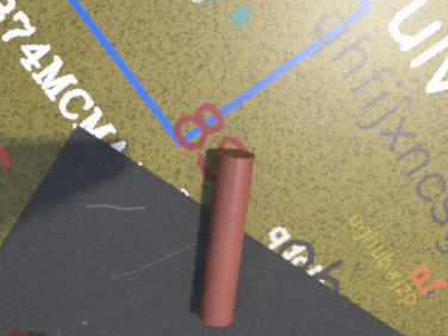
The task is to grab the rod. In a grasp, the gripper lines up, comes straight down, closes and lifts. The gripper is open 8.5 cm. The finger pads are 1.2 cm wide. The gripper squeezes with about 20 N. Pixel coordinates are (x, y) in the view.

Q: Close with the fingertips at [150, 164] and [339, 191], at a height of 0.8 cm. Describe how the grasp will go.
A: It's held firmly, and lifts cleanly.
